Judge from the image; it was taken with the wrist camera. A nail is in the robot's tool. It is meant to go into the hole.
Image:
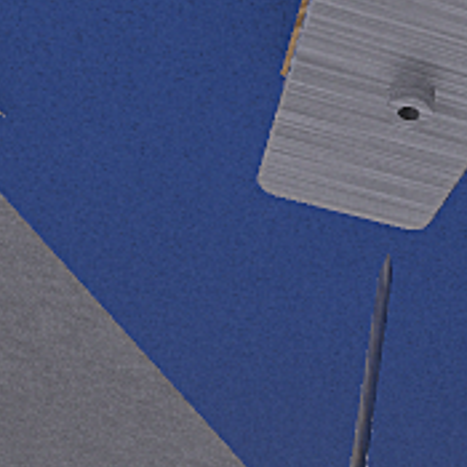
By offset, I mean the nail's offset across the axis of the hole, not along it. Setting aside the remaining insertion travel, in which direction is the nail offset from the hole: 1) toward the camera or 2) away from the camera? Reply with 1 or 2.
2
